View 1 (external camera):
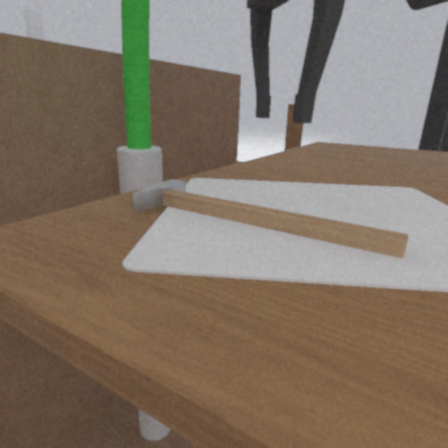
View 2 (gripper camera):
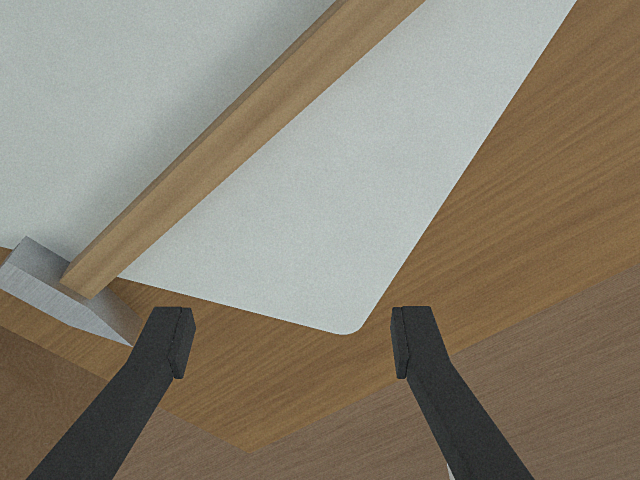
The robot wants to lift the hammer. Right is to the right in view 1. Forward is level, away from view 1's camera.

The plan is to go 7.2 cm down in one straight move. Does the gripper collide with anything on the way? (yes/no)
no
